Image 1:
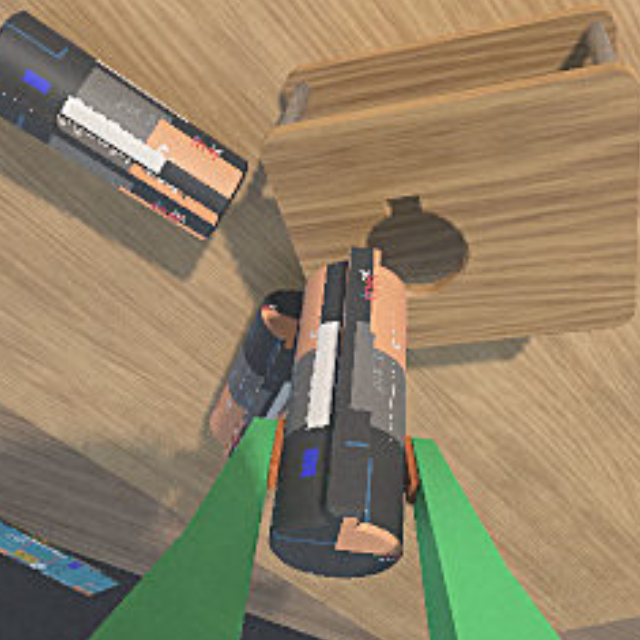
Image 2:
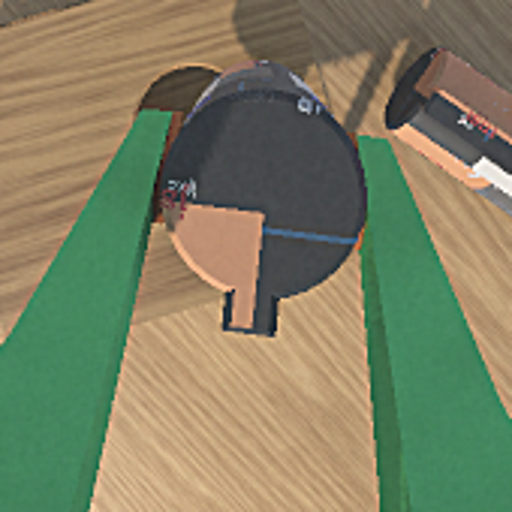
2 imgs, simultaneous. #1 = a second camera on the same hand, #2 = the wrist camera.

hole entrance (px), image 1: (414, 256)
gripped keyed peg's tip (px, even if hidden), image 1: (355, 295)
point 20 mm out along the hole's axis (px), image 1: (411, 303)
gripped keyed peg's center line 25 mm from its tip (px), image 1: (349, 368)
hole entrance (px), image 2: (193, 124)
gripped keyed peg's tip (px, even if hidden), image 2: (257, 121)
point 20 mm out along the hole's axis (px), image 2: (191, 145)
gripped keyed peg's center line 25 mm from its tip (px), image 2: (259, 138)
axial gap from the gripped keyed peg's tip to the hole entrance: 14.1 mm
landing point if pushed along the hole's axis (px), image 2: (254, 108)
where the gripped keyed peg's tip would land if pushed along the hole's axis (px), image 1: (360, 262)
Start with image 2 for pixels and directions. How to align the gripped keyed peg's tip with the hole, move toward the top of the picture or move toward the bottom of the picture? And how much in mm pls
4.0 mm down
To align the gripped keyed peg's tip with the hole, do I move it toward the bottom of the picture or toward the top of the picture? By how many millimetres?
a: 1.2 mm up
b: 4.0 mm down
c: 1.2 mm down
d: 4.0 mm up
b
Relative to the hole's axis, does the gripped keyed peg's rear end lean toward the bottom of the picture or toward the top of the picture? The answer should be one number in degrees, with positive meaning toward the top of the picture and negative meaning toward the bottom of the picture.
5
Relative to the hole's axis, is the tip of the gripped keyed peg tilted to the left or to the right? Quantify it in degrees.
3° right
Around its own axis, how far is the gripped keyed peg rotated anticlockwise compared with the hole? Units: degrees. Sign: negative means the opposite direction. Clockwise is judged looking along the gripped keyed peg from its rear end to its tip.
-22
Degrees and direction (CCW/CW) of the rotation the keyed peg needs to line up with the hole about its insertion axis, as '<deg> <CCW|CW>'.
22 CCW
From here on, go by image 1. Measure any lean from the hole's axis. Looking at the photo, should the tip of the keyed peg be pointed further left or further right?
It should be pointed further right.
